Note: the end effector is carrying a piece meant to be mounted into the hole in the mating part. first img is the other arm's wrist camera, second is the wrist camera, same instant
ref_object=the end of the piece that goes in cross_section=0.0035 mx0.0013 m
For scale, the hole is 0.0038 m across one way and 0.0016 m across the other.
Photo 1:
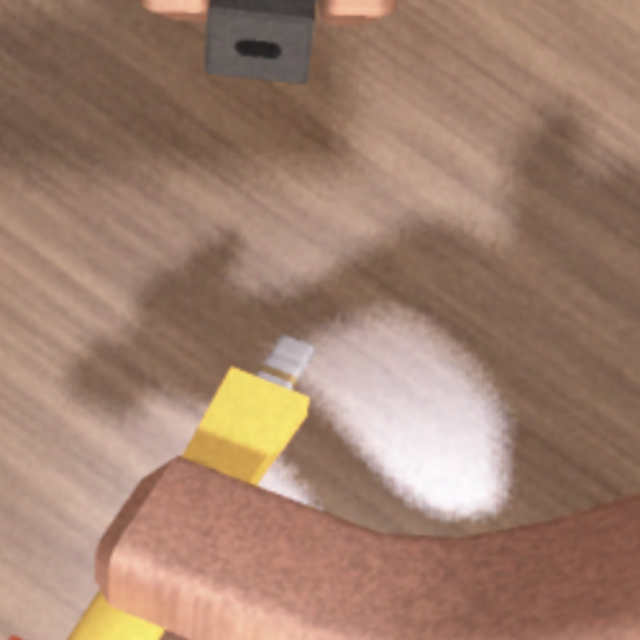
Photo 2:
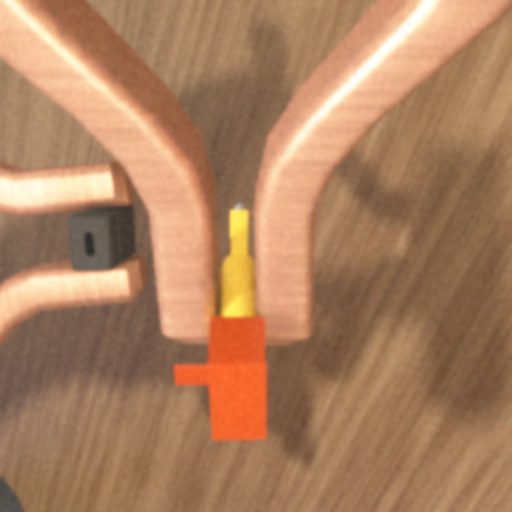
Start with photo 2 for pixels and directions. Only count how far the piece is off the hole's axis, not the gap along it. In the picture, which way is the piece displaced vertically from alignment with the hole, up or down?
Up

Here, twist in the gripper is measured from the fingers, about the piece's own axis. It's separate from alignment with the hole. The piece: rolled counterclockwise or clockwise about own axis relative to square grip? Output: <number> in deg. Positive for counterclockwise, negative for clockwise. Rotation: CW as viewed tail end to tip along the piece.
-1

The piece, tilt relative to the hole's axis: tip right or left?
Left

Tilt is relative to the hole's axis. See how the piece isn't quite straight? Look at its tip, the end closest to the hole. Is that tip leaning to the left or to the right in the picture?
Left

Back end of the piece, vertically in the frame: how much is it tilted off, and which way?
21°, down

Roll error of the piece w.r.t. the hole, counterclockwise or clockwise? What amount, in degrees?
0°

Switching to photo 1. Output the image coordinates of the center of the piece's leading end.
(297, 344)

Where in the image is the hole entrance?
(258, 49)

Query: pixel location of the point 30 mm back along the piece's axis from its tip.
(128, 614)

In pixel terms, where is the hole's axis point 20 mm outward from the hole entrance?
(237, 201)

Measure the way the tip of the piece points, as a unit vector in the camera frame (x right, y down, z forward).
[0.37, -0.62, 0.69]

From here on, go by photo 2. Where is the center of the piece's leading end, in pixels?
(240, 214)

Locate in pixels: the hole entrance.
(89, 244)

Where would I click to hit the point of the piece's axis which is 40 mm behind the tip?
(238, 372)

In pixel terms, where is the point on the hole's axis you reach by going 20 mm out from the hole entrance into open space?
(58, 262)

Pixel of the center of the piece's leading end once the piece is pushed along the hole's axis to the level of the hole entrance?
(244, 208)

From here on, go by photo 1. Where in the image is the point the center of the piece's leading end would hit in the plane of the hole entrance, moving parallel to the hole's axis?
(302, 279)
